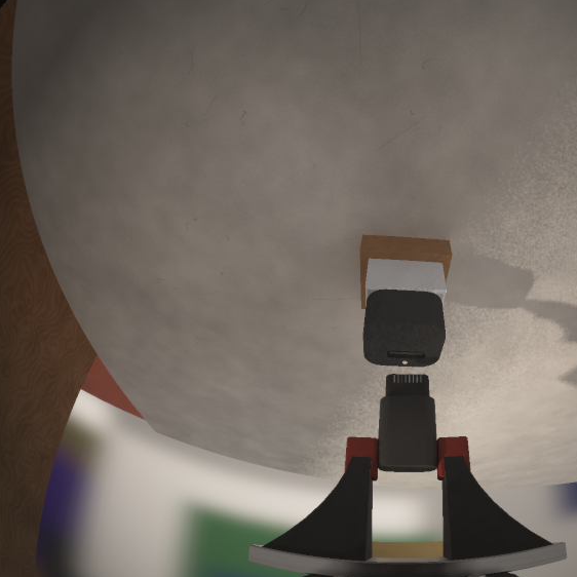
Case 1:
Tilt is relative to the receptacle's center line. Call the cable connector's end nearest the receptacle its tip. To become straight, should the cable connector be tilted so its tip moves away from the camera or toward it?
It should be tilted so its tip moves toward the camera.

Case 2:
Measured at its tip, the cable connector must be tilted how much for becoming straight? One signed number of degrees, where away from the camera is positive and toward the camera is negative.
-2.5°

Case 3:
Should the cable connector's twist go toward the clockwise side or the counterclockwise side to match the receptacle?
clockwise

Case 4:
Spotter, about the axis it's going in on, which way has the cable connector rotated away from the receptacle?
Counterclockwise

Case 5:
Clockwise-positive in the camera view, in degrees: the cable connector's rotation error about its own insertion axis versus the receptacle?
-4.4°
